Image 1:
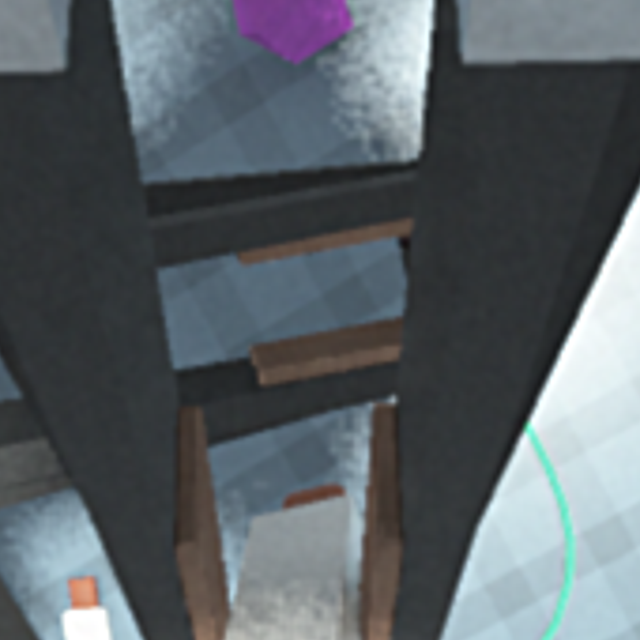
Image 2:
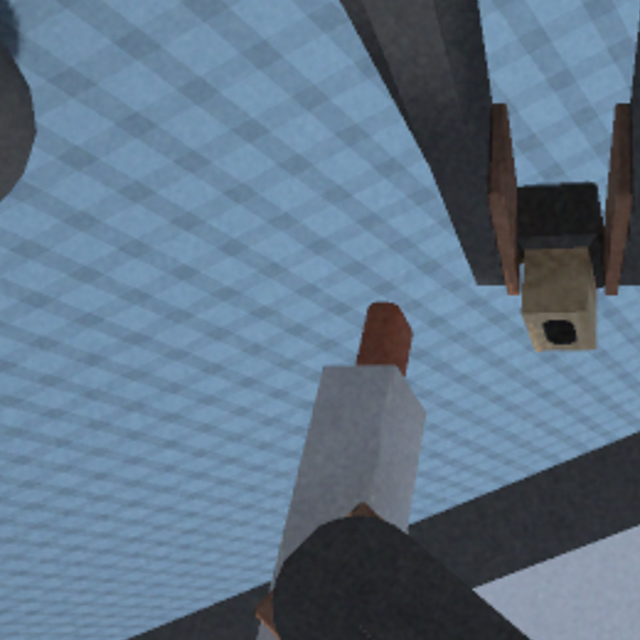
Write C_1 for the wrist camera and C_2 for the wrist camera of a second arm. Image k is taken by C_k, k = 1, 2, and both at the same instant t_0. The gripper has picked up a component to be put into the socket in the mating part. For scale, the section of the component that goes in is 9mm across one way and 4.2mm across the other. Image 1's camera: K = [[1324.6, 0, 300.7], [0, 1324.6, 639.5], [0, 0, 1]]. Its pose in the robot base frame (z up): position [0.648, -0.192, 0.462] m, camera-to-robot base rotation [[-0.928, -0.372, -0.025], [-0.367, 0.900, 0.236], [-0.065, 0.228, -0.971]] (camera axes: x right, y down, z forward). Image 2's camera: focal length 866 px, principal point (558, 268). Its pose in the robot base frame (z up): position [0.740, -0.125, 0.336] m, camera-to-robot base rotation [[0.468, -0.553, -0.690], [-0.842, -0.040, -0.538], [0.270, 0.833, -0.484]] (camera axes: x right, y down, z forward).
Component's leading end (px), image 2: (391, 318)
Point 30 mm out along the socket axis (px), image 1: (516, 368)
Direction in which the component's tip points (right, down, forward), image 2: [0.07, -0.83, 0.55]
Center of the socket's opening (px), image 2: (560, 332)
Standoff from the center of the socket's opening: 10.1 mm
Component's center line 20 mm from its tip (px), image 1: (305, 573)
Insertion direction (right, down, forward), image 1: [-0.01, -0.50, 0.87]
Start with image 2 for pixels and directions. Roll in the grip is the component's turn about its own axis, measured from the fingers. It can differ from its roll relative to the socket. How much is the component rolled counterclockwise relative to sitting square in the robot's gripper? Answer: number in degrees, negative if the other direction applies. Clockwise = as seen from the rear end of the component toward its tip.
15.8
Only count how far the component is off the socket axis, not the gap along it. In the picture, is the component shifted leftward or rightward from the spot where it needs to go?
It's shifted leftward.
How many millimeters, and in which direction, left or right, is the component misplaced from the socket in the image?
24.4 mm, left
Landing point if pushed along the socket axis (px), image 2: (400, 251)
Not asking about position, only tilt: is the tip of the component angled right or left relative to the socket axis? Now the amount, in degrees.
Right, 2.9°
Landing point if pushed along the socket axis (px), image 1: (314, 472)
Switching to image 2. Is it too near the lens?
Yes
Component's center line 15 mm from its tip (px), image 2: (369, 426)
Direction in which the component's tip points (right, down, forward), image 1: [0.08, -0.54, 0.84]
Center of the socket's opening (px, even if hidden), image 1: (482, 297)
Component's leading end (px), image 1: (316, 500)
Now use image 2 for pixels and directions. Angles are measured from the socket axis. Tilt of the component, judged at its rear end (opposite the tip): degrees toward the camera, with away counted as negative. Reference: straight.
5.1°
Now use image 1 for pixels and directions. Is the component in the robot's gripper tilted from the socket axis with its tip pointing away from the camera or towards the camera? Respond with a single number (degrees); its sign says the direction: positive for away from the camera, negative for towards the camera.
-1.8
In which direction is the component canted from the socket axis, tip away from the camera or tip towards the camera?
Towards
